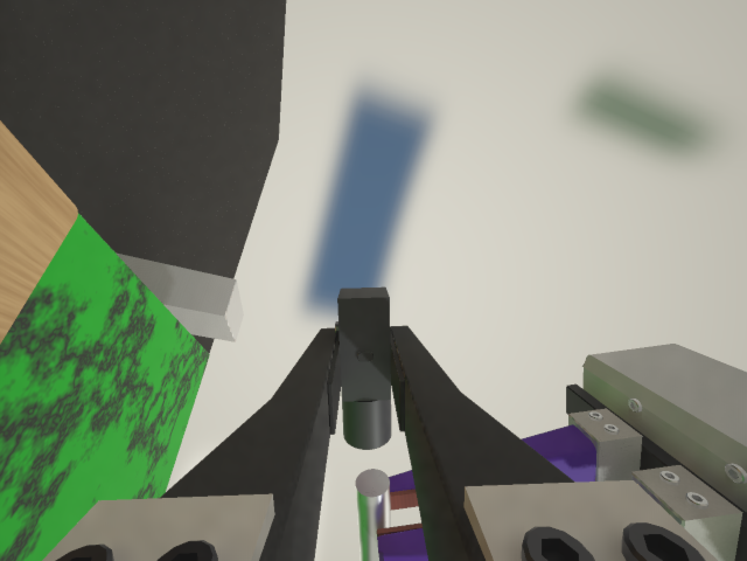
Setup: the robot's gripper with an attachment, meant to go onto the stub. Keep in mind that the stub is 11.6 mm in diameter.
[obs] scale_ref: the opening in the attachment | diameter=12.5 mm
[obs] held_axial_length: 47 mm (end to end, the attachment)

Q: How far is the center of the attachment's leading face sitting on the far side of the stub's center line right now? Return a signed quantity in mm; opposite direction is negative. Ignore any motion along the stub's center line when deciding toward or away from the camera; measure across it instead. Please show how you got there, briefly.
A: Leading end at (367,433), stub at (372,482)
Gap along the axis ≈ 19.1 mm
Pushed straight on, it lands at (370,483)
Its miss has a component of 0.9 px towards the camera
Scale that way ≈ 2.44 px/mm
Offset = 0.9 / 2.44 = 0.4 mm
=> -0.4

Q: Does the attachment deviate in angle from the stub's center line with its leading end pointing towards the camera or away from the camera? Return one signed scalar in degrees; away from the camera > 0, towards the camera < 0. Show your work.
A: Leading end at (367,433)
30 mm back along its center line: (365,346)
If it were straight, that would be at (362,347)
The difference has a component of 1.0 px away from the camera
At about 1.33 px/mm, that's 1.0 / 1.33 = 0.8 mm
Its tail end leans asin(0.8 / 30) = 2° that way, so its leading end points towards the camera
=> -2

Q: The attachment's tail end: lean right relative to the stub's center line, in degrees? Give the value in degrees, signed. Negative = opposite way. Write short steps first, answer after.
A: Leading end at (367,433)
30 mm back along its center line: (365,346)
If it were straight, that would be at (362,347)
The difference has a component of 2.1 px right
At about 3.29 px/mm, that's 2.1 / 3.29 = 0.6 mm
Its tail end leans asin(0.6 / 30) = 1° that way, so its leading end points left
=> 1

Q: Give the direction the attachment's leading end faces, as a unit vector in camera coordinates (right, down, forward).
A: [0.03, 0.98, 0.19]

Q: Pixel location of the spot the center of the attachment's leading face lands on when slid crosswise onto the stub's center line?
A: (369,432)

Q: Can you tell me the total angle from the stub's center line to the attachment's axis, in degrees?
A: 2
